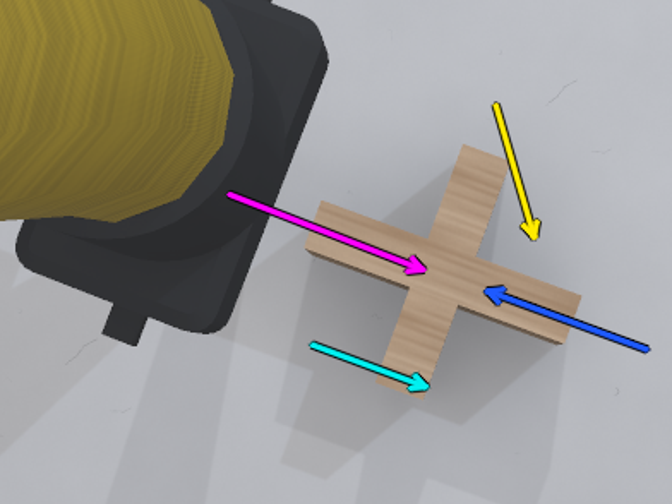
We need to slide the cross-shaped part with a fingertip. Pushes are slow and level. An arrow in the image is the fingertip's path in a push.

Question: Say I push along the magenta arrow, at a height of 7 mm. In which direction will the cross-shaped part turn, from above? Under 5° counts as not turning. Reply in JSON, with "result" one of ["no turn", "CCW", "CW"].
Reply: {"result": "no turn"}
